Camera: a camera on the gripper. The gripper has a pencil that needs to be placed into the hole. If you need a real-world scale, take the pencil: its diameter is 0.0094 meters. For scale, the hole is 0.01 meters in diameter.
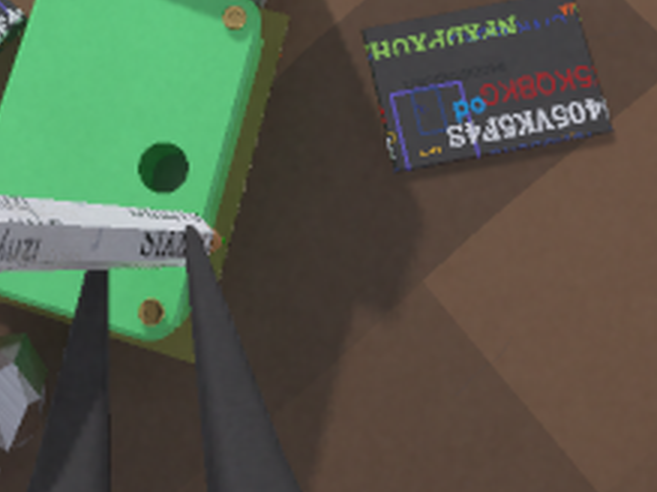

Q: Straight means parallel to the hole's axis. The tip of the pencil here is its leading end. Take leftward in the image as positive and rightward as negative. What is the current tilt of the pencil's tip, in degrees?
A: -19°

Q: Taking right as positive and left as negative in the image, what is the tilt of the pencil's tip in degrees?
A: 19°

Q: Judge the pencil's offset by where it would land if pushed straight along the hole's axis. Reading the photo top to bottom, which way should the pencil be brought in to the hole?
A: Toward the top

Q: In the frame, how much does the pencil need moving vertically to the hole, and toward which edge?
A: 14 mm, toward the top edge

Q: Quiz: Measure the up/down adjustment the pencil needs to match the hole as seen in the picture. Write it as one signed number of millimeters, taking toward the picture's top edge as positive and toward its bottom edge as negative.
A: +14 mm

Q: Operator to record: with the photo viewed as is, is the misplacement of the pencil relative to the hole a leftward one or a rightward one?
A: Rightward
